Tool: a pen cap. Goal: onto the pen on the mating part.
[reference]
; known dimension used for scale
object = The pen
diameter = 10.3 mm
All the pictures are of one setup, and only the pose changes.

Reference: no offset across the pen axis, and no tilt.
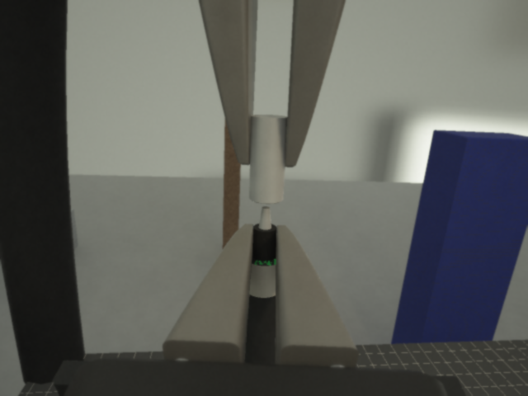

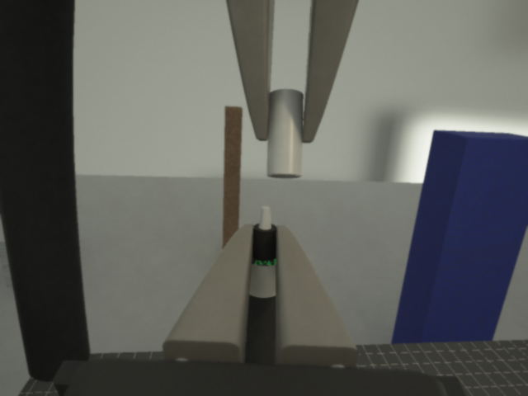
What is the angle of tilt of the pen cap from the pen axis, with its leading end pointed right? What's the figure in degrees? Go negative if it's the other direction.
1
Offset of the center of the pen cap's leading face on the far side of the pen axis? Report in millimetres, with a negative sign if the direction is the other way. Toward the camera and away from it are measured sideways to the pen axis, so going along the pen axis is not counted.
-0.7
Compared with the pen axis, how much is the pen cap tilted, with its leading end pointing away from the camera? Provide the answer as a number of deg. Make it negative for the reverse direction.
-21
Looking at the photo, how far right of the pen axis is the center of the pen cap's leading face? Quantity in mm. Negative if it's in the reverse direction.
6.5
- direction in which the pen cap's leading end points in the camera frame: [-0.03, 1.00, -0.06]

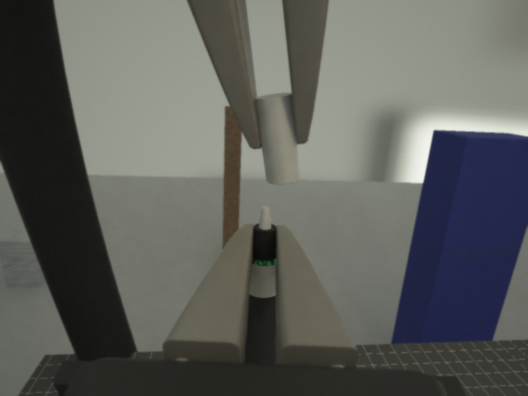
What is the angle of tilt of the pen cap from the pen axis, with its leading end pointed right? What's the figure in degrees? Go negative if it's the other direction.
9
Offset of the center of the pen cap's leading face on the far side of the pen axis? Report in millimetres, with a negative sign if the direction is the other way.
2.7
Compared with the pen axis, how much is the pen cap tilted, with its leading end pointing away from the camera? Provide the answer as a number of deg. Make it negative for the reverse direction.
4
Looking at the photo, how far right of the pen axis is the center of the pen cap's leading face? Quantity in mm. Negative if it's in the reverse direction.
6.3
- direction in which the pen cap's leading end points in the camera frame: [0.13, 0.92, 0.37]

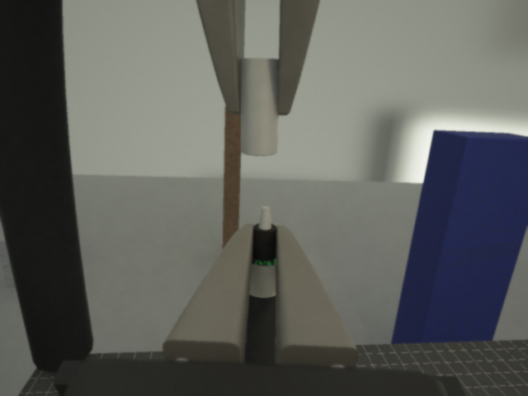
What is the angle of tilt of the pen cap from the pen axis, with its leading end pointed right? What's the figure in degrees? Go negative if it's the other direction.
1
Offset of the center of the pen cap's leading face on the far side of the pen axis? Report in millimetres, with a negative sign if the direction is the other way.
-3.6
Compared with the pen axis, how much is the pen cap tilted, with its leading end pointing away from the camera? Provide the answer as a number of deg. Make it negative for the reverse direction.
2
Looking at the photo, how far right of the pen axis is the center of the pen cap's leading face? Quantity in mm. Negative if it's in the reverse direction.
-3.2
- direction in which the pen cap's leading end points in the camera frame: [-0.02, 0.94, 0.34]

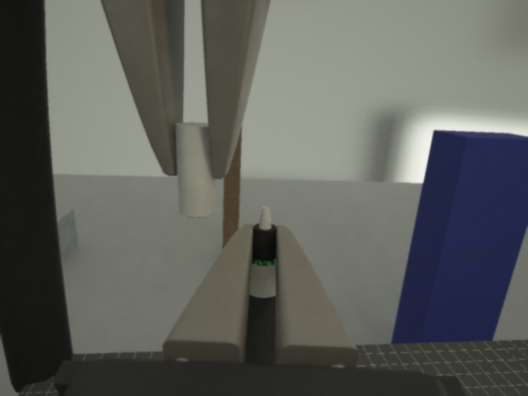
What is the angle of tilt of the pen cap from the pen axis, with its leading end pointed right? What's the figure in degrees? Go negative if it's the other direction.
0
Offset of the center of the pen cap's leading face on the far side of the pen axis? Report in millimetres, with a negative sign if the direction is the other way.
-6.9
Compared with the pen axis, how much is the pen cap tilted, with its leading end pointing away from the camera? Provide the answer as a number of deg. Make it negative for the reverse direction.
0
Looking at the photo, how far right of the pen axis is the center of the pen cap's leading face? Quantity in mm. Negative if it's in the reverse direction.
-26.0
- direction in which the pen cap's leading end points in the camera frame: [-0.04, 0.95, 0.31]

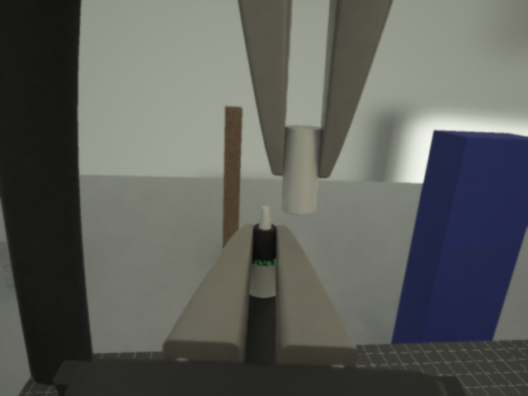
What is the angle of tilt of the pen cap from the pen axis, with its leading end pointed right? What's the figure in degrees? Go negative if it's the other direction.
0
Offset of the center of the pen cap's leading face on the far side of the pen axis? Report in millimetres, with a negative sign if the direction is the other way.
-0.5
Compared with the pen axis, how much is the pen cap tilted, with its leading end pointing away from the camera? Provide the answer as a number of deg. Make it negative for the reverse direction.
0
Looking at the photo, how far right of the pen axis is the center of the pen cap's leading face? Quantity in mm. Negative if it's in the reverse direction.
12.6
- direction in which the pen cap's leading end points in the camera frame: [-0.03, 0.95, 0.31]

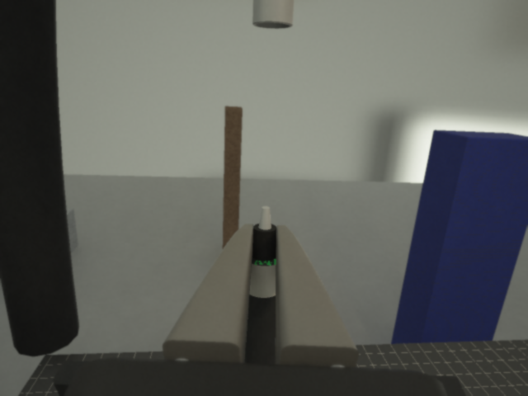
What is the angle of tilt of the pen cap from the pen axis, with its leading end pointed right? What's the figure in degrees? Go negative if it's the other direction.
0
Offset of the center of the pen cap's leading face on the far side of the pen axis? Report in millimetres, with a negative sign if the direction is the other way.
-2.1
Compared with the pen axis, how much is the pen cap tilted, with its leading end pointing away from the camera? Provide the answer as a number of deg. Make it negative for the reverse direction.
0
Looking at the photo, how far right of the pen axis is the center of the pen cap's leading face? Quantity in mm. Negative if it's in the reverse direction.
-0.1
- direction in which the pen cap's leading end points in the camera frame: [-0.03, 0.95, 0.31]

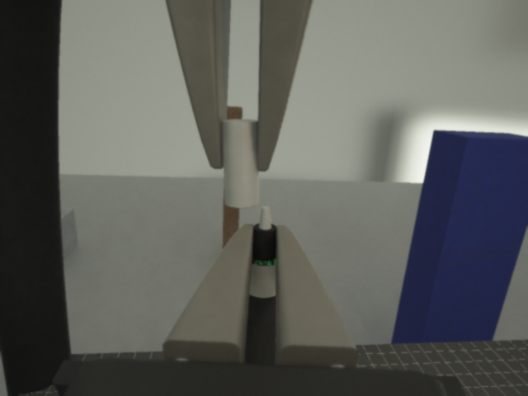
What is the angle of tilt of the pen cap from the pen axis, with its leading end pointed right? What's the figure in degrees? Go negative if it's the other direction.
2
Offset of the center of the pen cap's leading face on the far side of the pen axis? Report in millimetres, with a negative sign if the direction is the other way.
-0.3
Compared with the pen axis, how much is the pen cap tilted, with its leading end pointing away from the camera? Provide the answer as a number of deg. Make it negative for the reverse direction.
0
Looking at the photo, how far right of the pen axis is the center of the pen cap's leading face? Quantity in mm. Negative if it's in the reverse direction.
-9.4
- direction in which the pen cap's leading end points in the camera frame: [0.00, 0.95, 0.30]
